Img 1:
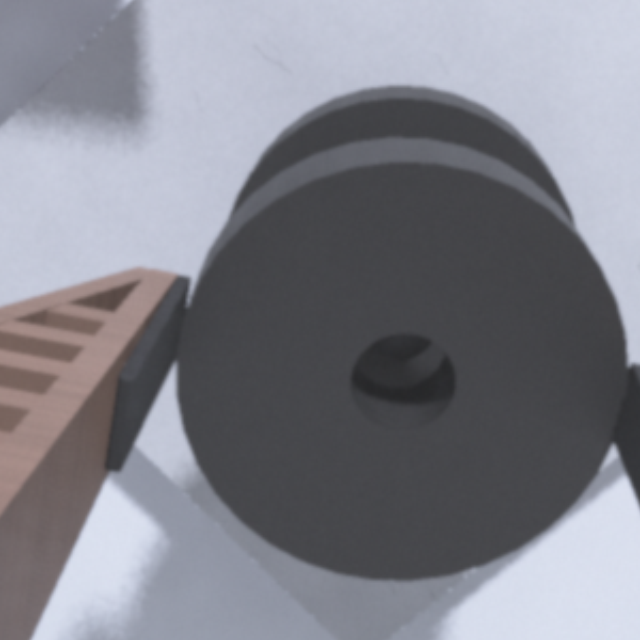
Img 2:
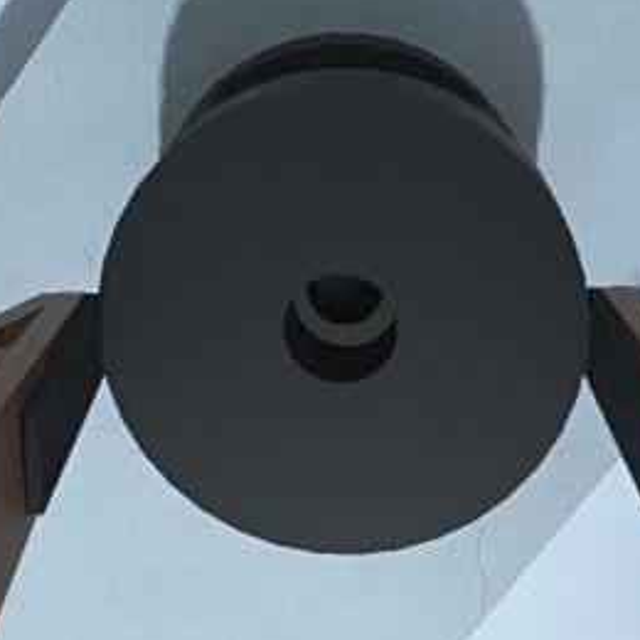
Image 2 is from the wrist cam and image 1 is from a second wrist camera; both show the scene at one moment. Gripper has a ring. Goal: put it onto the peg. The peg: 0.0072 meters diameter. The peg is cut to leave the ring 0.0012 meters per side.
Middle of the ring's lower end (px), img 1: [398, 342]
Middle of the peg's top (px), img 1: [400, 326]
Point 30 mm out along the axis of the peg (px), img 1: [399, 450]
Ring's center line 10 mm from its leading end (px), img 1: [403, 382]
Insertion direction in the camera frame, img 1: [0.01, -0.27, 0.96]
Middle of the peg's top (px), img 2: [345, 289]
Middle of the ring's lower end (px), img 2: [346, 295]
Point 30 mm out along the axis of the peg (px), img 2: [347, 413]
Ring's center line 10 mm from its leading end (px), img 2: [340, 328]
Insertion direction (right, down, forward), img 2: [0.01, -0.25, 0.97]
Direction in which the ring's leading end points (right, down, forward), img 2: [0.07, -0.23, 0.97]
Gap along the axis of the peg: 3.4 mm
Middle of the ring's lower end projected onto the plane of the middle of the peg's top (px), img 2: [346, 284]
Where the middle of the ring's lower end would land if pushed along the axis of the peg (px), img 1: [398, 331]
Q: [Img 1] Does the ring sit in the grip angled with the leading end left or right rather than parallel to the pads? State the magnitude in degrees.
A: 3 deg left
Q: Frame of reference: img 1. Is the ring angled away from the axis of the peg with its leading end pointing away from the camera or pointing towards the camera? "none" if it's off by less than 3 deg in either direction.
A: none
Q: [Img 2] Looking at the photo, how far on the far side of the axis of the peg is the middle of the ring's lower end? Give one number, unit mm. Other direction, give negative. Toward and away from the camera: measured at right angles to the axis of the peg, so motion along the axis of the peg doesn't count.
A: -0.5
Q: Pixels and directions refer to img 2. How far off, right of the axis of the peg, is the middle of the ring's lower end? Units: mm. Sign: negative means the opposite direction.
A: 0.1
